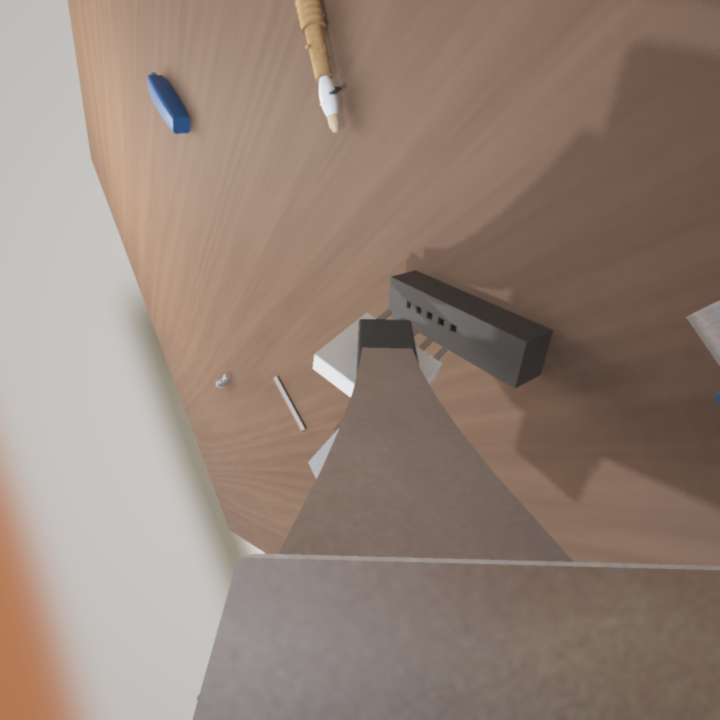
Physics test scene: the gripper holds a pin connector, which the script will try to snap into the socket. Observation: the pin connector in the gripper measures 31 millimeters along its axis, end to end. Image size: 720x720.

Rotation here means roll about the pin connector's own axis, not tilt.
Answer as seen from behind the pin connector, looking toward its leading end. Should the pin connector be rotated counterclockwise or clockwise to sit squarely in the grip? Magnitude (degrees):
Counterclockwise, 18°

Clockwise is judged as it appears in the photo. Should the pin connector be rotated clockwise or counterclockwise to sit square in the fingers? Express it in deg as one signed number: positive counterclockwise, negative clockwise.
18

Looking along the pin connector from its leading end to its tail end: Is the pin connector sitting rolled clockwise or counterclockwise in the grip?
Counterclockwise
